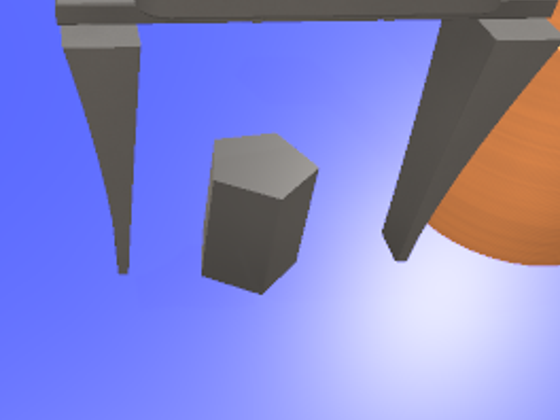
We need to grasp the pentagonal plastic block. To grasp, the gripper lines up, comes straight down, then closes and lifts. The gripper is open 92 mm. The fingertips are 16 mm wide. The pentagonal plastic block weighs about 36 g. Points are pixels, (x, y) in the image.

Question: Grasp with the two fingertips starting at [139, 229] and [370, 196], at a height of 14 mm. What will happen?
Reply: It's held firmly, and lifts cleanly.
